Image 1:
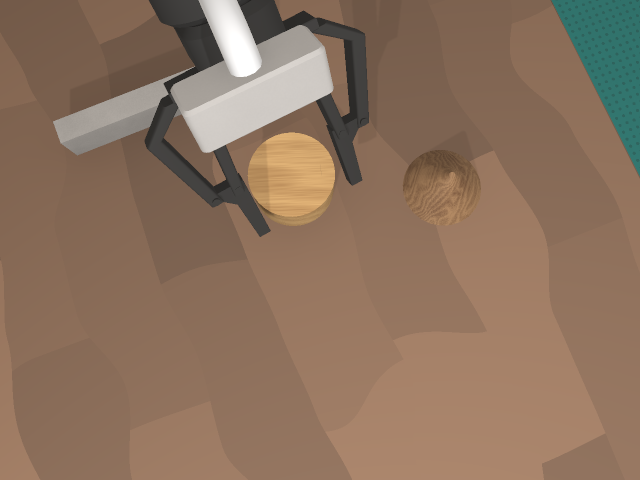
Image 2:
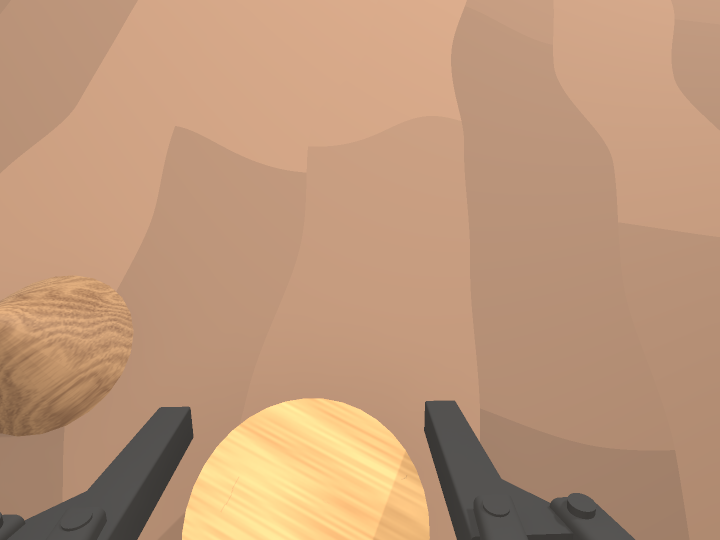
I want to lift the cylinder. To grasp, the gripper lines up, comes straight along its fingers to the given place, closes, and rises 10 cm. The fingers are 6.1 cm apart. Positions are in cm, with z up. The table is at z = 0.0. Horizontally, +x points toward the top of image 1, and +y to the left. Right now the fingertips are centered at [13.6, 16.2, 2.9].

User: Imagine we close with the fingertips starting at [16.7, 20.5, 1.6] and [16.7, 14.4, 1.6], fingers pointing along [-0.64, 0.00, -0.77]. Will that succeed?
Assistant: Yes
